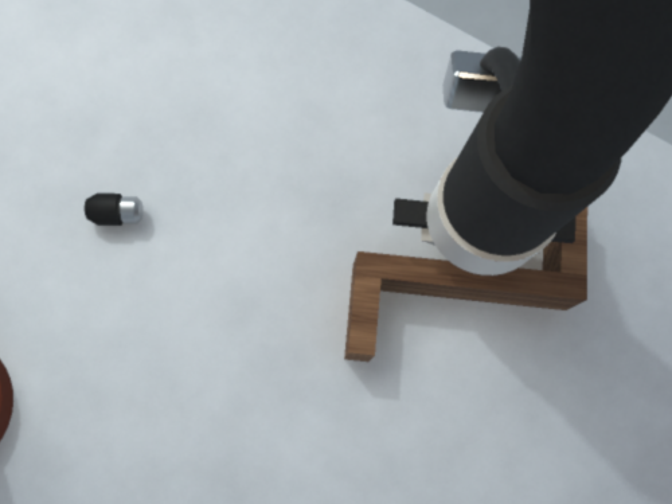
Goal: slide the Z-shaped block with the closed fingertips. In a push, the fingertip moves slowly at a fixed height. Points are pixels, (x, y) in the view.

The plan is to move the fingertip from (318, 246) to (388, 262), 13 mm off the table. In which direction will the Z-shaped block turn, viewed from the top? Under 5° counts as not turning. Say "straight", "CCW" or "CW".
straight
